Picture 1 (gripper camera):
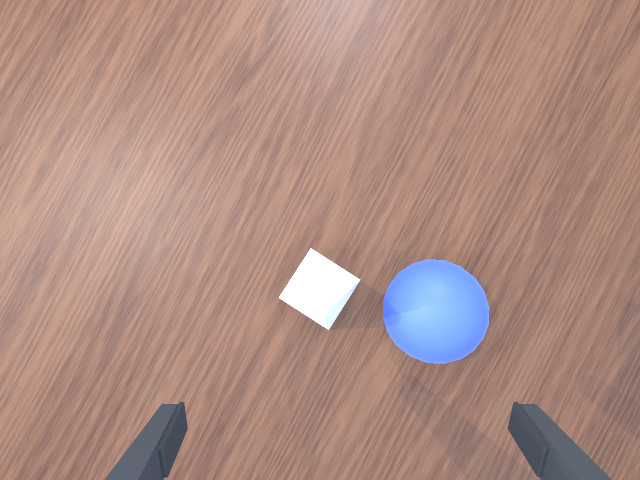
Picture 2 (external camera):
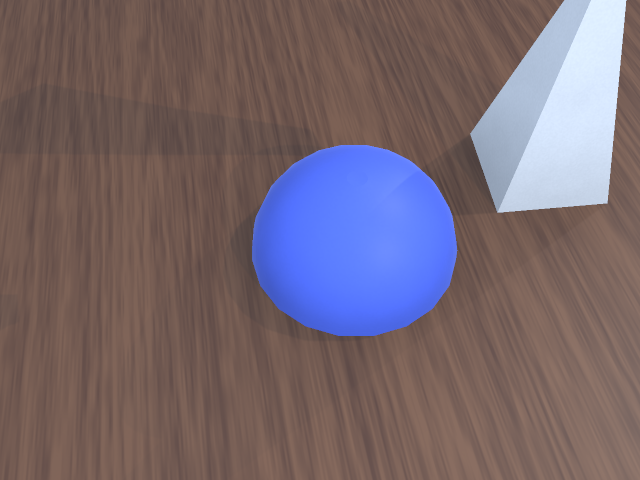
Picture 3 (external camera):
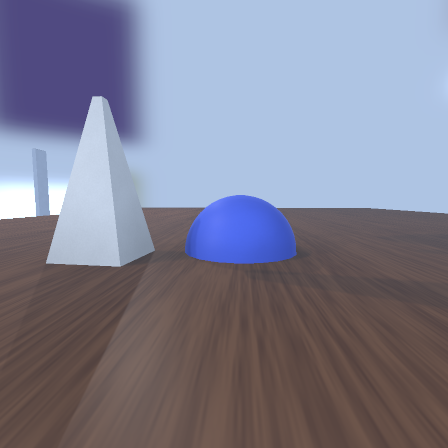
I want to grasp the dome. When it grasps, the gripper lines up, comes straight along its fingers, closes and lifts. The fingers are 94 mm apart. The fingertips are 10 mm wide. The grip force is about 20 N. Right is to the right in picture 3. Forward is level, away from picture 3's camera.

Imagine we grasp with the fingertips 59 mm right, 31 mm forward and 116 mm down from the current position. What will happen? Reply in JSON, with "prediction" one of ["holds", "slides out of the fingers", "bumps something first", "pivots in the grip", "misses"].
{"prediction": "slides out of the fingers"}
